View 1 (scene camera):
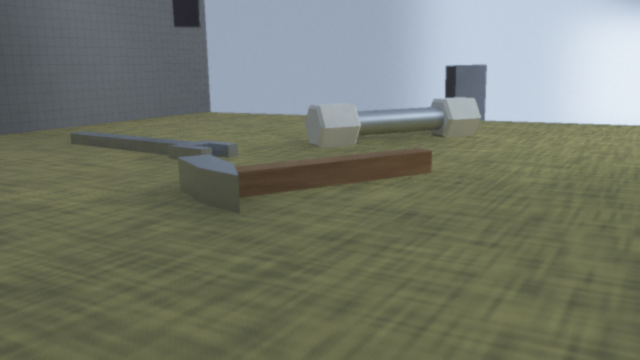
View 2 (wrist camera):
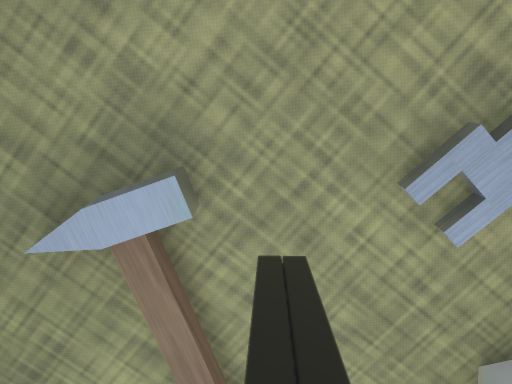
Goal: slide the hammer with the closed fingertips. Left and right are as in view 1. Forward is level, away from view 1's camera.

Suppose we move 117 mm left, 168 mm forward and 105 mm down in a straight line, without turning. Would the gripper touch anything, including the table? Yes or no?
Yes
